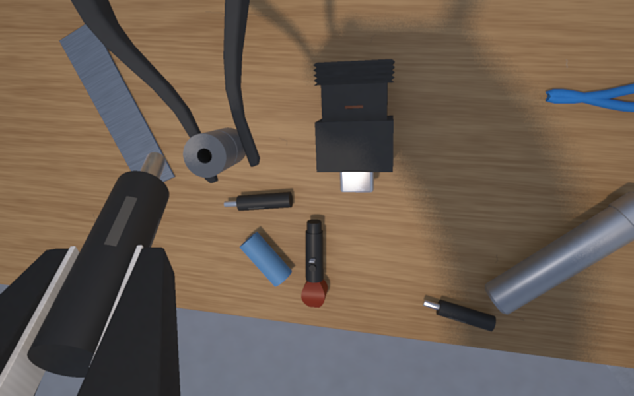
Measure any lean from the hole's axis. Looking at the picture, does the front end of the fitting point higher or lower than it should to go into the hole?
higher
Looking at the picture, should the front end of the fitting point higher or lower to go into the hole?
lower
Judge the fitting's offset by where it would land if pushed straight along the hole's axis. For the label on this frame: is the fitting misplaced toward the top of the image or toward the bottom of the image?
Top
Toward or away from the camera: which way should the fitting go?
Away from the camera
